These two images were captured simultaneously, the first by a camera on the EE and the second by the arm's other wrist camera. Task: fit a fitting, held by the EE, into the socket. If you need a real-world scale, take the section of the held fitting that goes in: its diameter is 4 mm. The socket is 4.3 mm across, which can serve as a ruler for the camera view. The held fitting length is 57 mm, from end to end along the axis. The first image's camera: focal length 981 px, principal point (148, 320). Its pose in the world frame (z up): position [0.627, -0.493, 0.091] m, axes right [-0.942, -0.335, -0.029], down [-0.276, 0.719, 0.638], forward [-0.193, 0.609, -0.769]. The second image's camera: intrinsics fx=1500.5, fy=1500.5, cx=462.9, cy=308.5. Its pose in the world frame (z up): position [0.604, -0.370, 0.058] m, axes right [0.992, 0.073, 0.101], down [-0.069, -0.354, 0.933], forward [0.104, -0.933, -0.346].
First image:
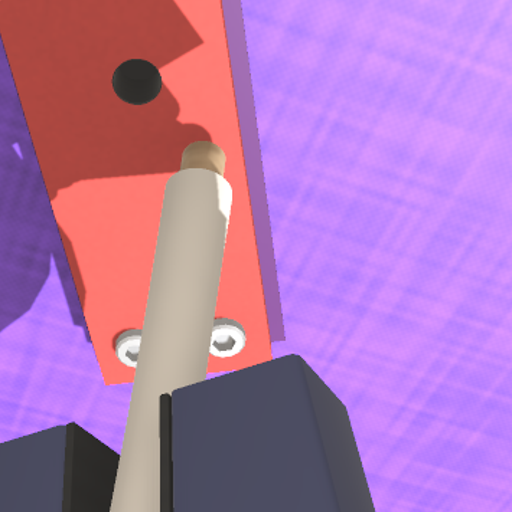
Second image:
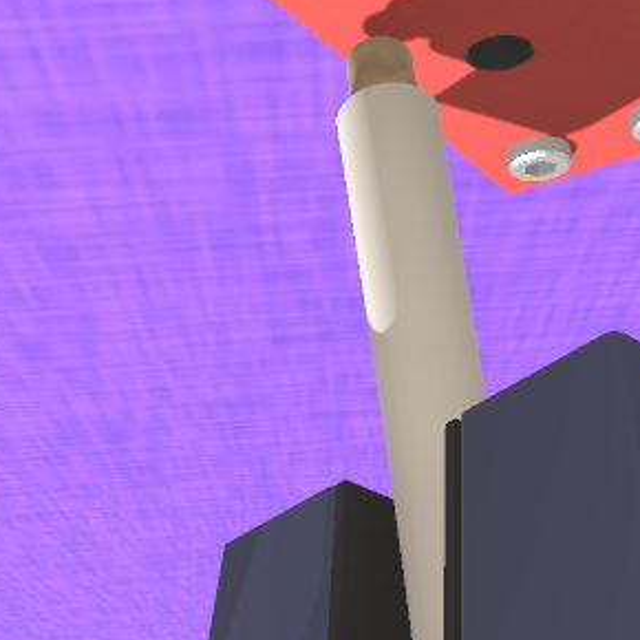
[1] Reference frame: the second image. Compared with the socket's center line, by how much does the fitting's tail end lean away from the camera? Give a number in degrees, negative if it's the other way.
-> -14

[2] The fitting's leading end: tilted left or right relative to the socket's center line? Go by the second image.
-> left

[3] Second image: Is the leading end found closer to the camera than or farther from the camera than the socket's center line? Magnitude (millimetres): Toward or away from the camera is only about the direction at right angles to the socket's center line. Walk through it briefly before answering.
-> The second image: leading end at (378, 59), socket at (499, 53)
The first image: leading end at (204, 156), socket at (137, 82)
Let g be the gap along the axis, d the offset away from the second image's camera, and s the offset to the right in the second image
s ≈ -7.5 mm
In the second image it looks -0.6 mm out along the axis: 0.87 g + 0.49 d + 0.02 s = -0.6
In the first image it looks 6.1 mm out along the axis: 0.44 g - 0.89 d - 0.13 s = 6.1
Solving: g = 2.1 mm, d = -4.7 mm
So: 4.7 mm closer

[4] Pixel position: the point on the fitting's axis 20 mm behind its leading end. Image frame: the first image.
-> (178, 326)

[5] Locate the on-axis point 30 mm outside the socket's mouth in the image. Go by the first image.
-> (119, 284)

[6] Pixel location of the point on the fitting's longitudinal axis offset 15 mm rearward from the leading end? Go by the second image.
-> (410, 256)

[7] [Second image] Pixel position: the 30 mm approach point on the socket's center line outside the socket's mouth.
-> (557, 513)

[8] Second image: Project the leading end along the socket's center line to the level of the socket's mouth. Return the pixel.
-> (375, 28)

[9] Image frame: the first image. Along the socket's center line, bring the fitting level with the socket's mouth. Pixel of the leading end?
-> (203, 144)

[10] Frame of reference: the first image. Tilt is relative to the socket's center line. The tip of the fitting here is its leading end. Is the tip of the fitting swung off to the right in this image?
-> Yes.

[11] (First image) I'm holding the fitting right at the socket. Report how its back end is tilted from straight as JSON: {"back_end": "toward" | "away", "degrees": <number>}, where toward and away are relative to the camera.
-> {"back_end": "away", "degrees": 13}

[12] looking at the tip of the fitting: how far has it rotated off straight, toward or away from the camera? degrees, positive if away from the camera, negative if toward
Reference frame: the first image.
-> -13°

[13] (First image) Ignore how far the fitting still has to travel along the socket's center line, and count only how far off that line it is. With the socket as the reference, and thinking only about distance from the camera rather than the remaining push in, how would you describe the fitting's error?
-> Further from the camera than the target

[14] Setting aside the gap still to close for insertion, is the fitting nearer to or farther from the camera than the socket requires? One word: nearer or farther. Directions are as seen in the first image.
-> farther
